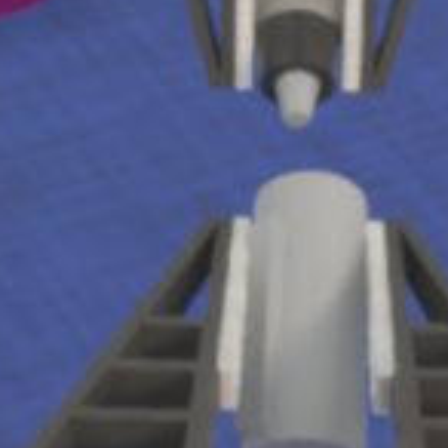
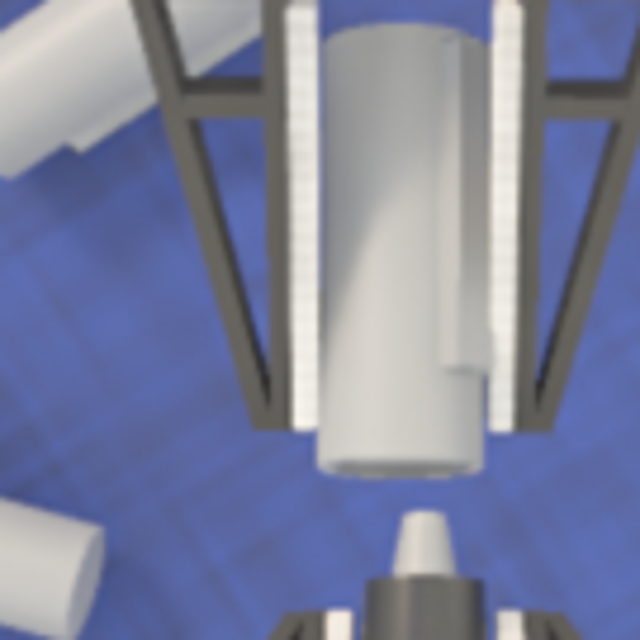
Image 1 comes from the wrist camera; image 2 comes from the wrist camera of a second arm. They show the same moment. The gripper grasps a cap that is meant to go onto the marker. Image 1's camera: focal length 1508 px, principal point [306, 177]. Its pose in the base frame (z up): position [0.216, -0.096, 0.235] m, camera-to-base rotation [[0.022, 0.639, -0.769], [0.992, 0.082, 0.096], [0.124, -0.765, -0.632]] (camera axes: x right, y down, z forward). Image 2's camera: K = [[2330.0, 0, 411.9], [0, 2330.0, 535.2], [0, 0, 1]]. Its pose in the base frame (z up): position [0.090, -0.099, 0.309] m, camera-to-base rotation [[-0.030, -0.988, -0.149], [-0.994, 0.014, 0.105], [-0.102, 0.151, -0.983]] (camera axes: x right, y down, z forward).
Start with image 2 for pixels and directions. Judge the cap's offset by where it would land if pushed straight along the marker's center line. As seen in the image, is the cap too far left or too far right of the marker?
Too far left
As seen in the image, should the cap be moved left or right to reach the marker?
Right
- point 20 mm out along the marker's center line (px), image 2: [424, 278]
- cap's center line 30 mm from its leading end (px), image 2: [402, 134]
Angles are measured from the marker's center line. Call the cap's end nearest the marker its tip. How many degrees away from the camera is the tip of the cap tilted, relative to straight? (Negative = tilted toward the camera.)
2°
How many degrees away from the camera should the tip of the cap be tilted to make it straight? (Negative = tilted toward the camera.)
-2°
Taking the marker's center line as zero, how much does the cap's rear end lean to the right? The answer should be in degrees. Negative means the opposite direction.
0
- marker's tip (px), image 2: [424, 515]
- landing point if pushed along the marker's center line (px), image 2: [399, 533]
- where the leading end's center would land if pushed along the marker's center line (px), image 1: [311, 168]
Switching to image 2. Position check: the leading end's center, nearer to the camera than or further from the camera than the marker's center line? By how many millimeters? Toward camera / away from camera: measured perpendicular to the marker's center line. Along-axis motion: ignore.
further, 11 mm
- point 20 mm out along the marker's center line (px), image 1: [293, 253]
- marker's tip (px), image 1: [296, 119]
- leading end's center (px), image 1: [310, 203]
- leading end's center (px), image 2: [399, 470]
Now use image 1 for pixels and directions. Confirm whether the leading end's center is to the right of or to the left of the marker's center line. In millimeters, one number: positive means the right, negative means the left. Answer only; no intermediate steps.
2
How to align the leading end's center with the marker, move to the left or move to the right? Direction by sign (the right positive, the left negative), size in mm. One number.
-2
